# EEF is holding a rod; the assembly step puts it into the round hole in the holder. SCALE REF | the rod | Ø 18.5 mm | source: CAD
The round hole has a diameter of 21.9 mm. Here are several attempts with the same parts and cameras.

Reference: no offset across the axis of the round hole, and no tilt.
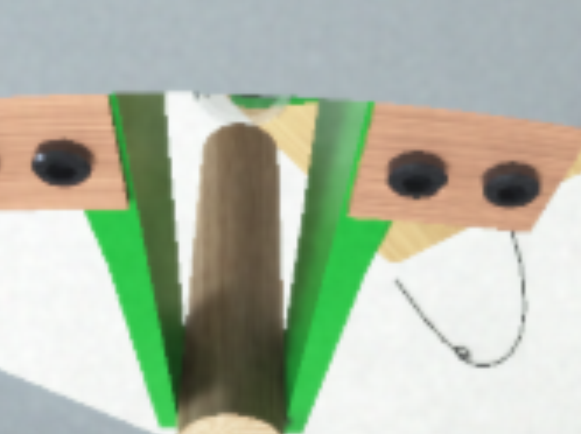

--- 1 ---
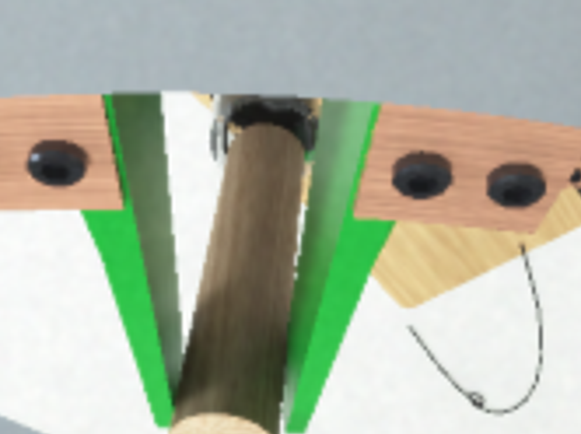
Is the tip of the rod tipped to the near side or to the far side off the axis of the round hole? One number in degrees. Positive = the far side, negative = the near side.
-2
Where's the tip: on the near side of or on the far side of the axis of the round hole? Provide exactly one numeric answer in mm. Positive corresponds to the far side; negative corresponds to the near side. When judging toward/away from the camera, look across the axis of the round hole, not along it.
2
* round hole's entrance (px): [267, 143]

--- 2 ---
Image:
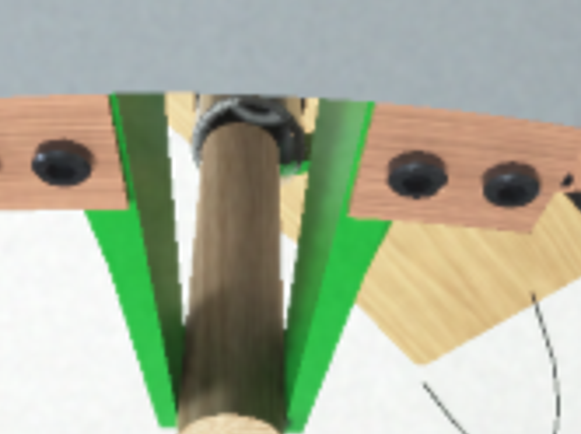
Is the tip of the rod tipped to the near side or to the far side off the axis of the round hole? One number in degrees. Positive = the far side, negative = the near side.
-8
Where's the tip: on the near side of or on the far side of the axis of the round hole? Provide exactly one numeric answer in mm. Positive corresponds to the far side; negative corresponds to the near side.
0
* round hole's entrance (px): [248, 148]

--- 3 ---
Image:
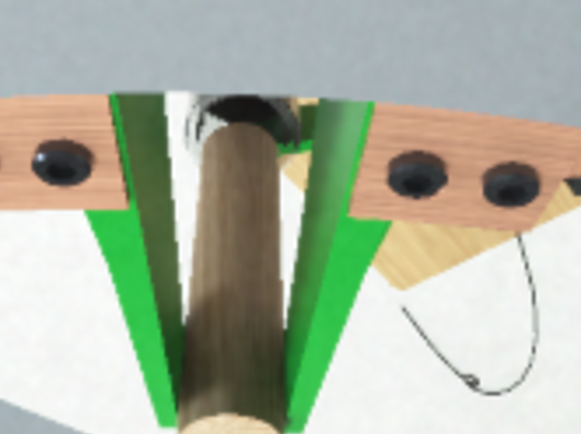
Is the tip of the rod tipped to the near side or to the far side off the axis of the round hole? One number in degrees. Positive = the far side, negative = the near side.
0
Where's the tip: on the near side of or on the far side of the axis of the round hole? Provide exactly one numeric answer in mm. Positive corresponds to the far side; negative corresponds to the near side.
5
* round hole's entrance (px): [241, 137]
